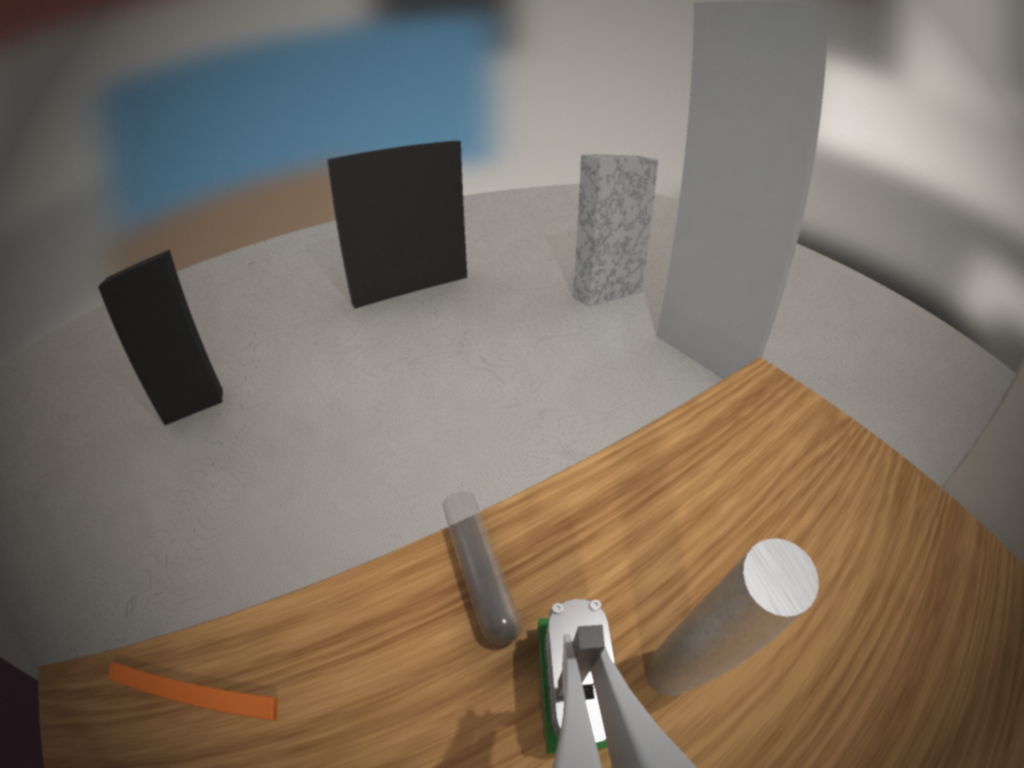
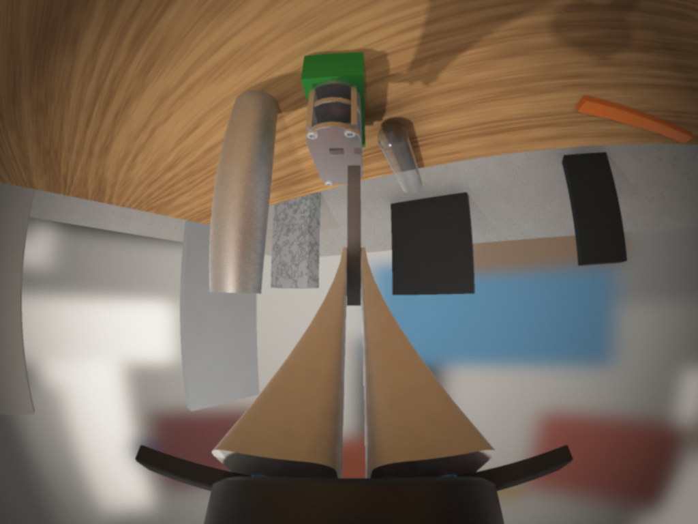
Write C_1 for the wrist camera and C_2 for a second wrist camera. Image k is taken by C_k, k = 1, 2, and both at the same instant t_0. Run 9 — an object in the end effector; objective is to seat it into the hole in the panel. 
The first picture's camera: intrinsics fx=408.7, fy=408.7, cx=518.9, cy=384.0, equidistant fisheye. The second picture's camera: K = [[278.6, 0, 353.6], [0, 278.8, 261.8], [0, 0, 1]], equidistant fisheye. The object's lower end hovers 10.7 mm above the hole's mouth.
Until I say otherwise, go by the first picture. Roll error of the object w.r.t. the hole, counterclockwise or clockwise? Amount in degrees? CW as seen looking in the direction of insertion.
clockwise, 2.6 deg
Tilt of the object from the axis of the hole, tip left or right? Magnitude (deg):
right, 0.1 deg
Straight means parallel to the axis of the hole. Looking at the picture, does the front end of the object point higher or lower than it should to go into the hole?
lower
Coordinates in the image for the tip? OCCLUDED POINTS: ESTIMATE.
x=565, y=688
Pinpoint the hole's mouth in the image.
x=585, y=692
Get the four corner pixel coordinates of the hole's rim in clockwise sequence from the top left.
x=575, y=685, x=592, y=683, x=594, y=699, x=577, y=701
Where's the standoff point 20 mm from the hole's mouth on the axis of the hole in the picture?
x=591, y=684
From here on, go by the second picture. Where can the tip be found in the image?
x=354, y=167
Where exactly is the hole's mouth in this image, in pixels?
x=336, y=151
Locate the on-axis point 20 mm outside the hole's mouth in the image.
x=336, y=182
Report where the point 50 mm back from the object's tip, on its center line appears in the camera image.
x=354, y=253
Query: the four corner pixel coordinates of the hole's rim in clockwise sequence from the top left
x=329, y=148, x=343, y=148, x=344, y=154, x=330, y=155
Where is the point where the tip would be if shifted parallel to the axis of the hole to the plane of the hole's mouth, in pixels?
x=354, y=152
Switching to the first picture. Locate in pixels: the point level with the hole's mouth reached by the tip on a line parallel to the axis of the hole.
x=563, y=692
